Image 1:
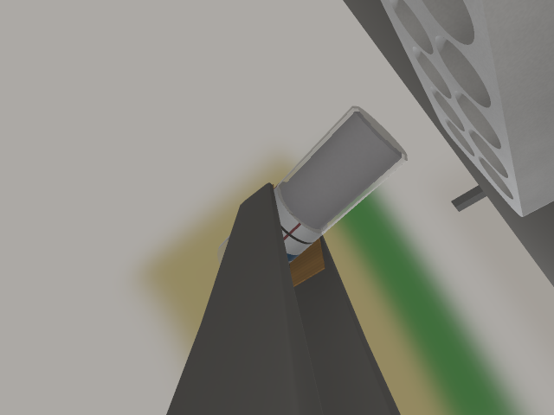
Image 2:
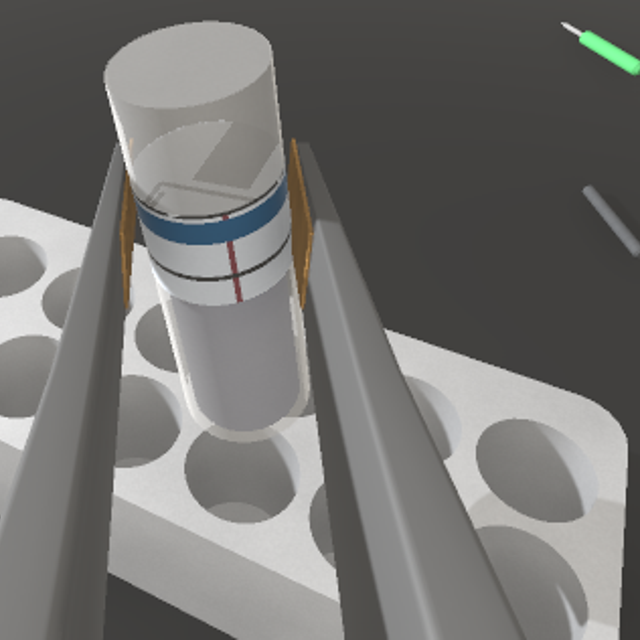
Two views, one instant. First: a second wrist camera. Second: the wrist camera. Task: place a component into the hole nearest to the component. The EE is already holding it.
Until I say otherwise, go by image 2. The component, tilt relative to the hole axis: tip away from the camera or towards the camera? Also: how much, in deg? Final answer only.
away, 1°

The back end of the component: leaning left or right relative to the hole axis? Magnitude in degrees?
left, 9°

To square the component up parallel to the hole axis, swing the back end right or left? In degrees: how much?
right, 9°
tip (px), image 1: (382, 130)
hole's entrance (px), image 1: (461, 72)
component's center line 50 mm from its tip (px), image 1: (288, 220)
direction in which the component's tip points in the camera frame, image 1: [0.63, -0.64, -0.45]
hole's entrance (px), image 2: (242, 468)
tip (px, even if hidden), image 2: (247, 390)
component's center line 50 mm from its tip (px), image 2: (215, 216)
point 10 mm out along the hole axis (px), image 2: (243, 443)
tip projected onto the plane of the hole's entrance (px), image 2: (242, 468)
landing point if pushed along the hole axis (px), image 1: (461, 72)

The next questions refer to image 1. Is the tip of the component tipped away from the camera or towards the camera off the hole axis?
towards

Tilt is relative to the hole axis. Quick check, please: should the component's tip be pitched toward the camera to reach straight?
No
